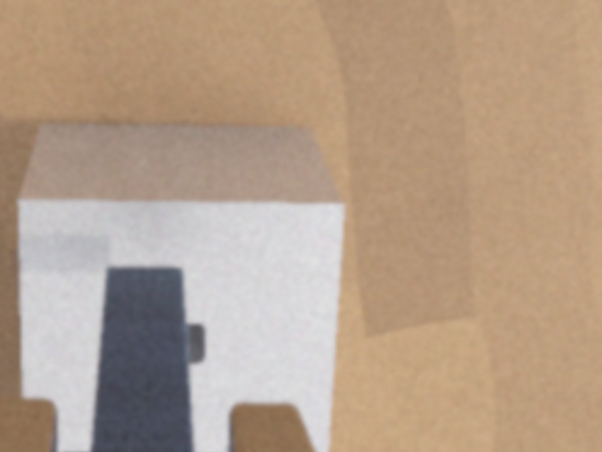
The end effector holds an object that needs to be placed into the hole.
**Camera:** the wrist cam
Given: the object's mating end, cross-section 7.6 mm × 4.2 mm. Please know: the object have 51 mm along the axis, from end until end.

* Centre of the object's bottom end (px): [144, 284]
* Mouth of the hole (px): [166, 343]
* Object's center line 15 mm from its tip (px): [143, 362]
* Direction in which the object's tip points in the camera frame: [0.03, -0.30, 0.95]
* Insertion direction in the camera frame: [0.03, -0.29, 0.96]
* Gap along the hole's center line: 7 mm
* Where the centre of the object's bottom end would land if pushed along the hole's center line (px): [144, 255]

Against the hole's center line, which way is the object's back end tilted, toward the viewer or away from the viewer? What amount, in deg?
0.4° away

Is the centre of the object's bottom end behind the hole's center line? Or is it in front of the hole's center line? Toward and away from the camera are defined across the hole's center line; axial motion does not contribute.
In front

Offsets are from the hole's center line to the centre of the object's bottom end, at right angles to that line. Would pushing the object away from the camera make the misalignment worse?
No

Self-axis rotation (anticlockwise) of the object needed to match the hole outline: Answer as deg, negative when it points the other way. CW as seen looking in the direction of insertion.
0.0

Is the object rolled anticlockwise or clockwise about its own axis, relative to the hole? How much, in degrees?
0.0°
